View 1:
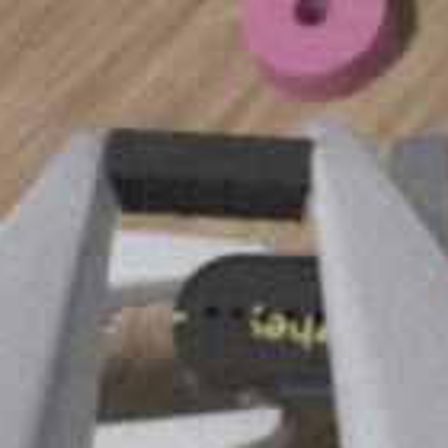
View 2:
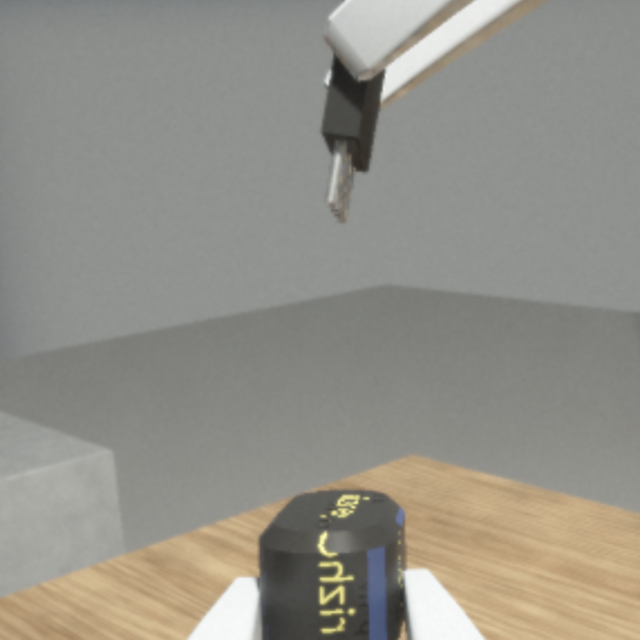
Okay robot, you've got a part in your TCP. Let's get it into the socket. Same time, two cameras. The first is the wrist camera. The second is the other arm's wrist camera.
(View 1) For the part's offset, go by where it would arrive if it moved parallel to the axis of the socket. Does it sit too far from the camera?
No.
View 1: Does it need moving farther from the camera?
Yes.
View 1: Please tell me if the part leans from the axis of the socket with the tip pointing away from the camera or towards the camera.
away
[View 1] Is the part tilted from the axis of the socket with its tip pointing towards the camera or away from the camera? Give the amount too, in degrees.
13° away
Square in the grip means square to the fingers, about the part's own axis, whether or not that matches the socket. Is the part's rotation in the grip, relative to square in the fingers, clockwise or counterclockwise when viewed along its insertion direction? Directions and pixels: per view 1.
Clockwise
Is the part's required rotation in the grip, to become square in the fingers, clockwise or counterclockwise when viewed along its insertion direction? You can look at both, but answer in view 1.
Counterclockwise
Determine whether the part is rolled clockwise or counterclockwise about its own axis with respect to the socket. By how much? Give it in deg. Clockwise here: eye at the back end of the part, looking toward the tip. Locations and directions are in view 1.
1° counterclockwise
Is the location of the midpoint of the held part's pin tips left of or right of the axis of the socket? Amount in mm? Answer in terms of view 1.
2.0 mm left
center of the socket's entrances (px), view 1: [265, 313]
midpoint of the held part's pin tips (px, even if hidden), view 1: [215, 211]
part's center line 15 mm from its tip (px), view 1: [212, 181]
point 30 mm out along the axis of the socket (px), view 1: [239, 227]
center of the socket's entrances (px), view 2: [329, 514]
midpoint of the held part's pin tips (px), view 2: [335, 212]
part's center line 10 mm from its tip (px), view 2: [349, 134]
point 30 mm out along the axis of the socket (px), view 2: [322, 290]
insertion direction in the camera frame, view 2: [0.02, 0.98, 0.19]
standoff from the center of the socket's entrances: 39.8 mm
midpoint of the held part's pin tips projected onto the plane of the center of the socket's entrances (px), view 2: [344, 516]
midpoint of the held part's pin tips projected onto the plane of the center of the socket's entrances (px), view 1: [254, 329]
